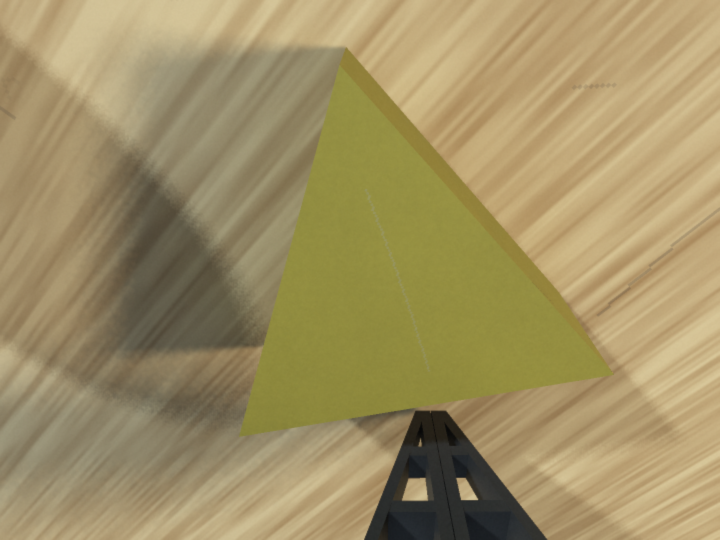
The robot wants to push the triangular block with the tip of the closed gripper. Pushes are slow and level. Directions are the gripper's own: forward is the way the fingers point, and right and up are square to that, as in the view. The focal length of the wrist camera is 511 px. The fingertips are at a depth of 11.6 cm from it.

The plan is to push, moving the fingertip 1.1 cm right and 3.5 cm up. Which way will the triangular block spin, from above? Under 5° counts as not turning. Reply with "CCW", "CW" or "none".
CCW

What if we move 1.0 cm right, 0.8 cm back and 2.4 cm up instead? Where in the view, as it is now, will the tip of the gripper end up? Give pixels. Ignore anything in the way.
(492, 352)
